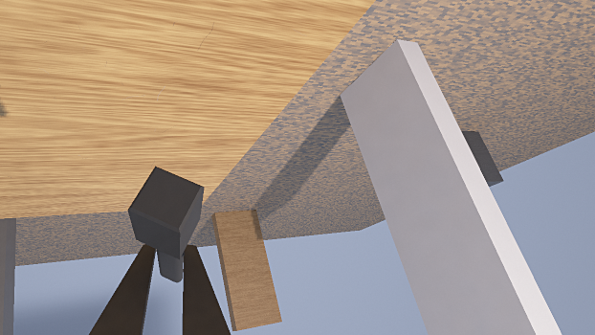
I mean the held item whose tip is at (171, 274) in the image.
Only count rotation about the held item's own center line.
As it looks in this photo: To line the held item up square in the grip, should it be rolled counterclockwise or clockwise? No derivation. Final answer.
Counterclockwise

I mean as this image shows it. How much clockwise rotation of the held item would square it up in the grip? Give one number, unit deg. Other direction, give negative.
-24

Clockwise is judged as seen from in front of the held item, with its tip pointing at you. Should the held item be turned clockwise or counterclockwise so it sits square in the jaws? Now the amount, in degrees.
Clockwise, 24°
